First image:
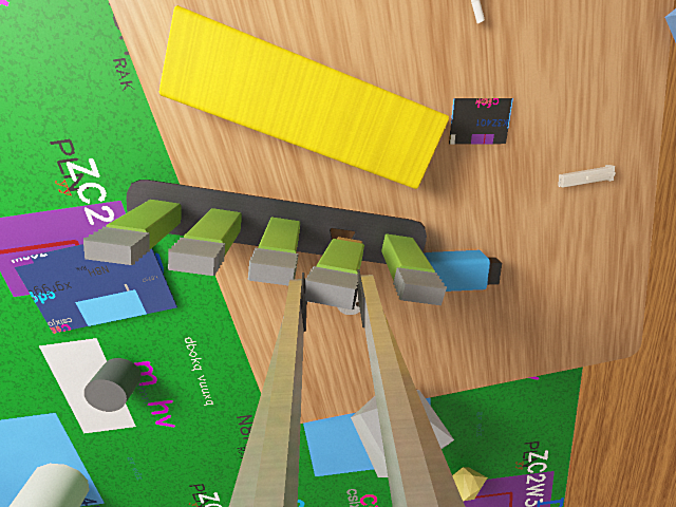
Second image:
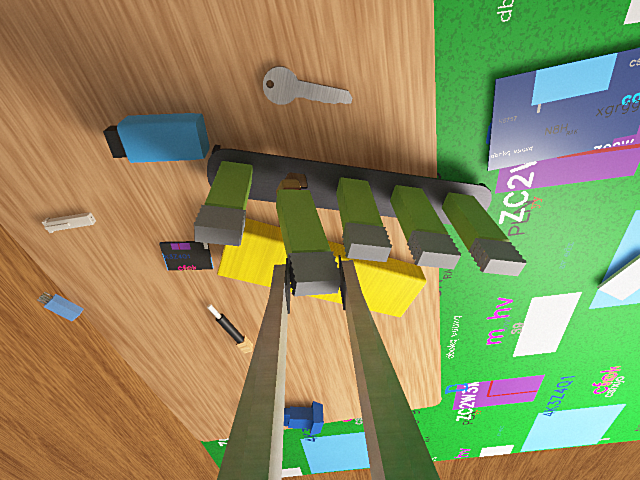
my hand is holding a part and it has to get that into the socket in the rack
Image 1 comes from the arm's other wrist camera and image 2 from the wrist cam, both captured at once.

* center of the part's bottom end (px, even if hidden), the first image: (349, 245)
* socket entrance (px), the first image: (341, 237)
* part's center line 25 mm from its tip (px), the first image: (344, 258)
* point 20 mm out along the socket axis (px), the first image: (343, 249)
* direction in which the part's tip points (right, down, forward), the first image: [0.14, -0.26, 0.96]
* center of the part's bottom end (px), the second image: (289, 185)
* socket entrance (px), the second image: (295, 180)
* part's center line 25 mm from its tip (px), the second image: (297, 214)
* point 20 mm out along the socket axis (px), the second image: (295, 198)
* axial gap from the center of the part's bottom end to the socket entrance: 9.7 mm
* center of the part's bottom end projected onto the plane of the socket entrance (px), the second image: (289, 177)
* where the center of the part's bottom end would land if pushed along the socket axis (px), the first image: (348, 239)

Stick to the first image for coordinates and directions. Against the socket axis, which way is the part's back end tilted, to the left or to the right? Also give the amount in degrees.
9° left

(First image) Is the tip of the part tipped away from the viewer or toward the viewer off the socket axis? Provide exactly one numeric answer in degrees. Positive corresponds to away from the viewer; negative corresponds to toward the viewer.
8

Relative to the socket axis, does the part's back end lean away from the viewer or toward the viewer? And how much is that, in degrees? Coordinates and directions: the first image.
8° toward

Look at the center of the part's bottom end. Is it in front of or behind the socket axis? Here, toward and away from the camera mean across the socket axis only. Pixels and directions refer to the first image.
behind

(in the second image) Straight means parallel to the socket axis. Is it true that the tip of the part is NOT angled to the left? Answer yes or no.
no

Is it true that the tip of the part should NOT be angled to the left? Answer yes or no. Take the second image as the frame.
yes
